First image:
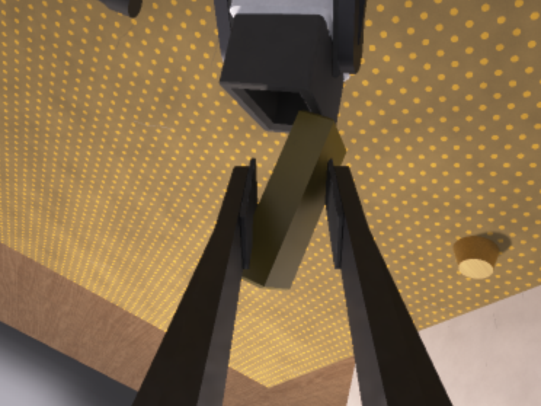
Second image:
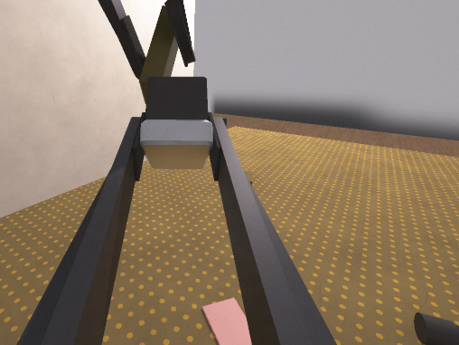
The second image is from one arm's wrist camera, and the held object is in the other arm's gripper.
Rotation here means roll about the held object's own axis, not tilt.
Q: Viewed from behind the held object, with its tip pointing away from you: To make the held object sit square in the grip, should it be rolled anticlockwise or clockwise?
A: Clockwise
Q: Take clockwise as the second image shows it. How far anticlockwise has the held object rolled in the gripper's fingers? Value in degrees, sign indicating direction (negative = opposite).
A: -16
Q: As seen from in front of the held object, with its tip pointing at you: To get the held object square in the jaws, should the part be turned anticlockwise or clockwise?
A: Anticlockwise
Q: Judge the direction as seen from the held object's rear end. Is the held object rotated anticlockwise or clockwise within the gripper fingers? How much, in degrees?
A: 16° anticlockwise
